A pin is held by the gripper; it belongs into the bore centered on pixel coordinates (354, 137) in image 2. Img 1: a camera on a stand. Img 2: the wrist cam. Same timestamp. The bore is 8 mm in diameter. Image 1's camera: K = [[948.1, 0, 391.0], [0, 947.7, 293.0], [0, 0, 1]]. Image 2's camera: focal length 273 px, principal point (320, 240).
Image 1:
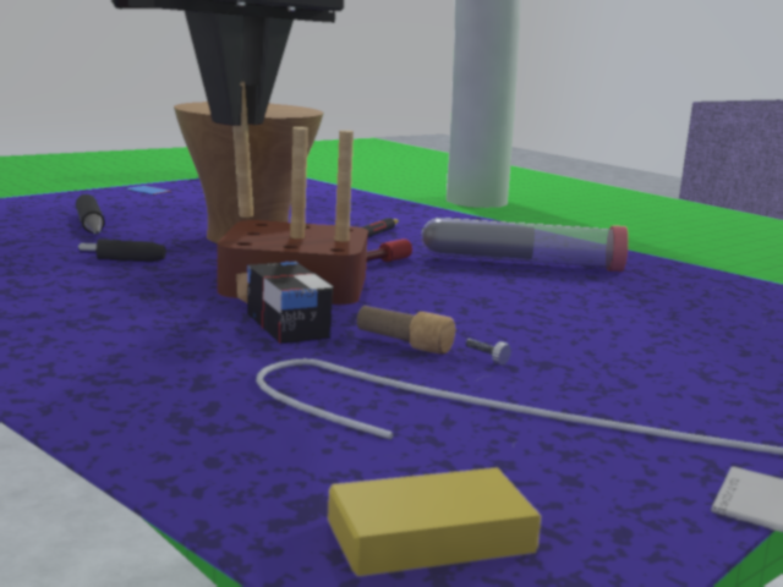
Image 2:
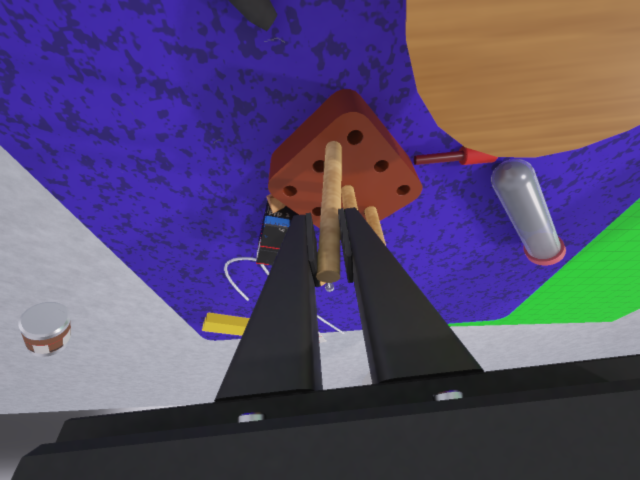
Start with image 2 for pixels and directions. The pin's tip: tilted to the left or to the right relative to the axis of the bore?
Right

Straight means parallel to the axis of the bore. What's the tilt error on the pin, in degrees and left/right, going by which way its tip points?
6° right

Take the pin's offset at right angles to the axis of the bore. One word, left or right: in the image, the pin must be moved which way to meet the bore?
right

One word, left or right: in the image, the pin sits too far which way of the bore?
left
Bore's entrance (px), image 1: (261, 224)
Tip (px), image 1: (246, 215)
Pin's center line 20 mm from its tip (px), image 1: (244, 179)
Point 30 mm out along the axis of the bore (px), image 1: (262, 171)
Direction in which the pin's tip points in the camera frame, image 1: [0.01, 0.93, 0.36]
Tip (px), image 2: (333, 148)
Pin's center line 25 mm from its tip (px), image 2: (332, 181)
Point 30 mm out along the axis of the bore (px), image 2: (364, 174)
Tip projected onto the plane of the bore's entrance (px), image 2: (332, 140)
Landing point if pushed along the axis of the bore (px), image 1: (246, 227)

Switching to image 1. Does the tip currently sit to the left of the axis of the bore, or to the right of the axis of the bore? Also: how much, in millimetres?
Left, 8.2 mm

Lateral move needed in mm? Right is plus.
8.2 mm

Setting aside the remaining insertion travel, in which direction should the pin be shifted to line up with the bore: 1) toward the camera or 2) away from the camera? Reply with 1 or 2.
2

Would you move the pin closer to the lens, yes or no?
No
